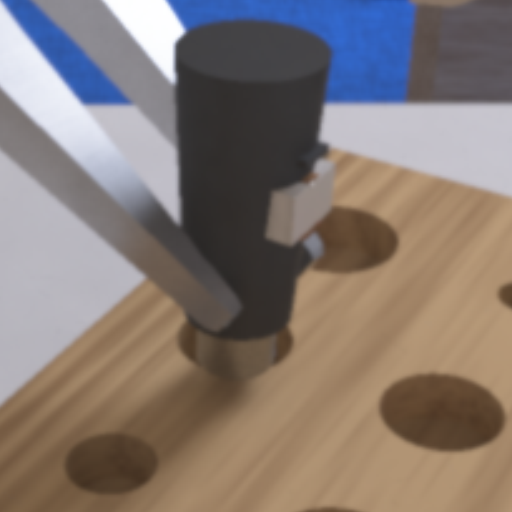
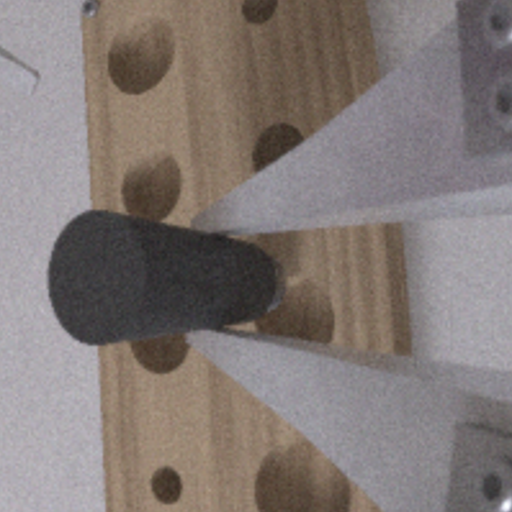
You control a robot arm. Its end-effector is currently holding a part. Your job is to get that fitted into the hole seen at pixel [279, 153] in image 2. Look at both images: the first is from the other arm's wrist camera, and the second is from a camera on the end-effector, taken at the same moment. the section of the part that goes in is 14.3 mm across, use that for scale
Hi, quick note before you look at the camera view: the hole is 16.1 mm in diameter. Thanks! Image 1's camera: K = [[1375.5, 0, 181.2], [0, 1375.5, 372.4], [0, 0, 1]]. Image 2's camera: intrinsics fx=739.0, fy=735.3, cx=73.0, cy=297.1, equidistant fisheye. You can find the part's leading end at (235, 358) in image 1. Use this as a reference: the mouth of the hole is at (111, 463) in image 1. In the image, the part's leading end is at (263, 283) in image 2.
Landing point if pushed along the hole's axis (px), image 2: (271, 284)
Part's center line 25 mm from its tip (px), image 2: (205, 281)
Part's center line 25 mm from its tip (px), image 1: (241, 241)

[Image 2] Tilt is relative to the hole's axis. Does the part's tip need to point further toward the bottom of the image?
Yes

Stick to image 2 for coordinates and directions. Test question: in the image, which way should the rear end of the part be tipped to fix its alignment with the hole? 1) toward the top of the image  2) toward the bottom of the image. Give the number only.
1
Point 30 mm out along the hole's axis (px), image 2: (211, 128)
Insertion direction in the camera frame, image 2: [0.71, 0.04, 0.70]
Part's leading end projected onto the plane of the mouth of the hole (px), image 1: (234, 374)
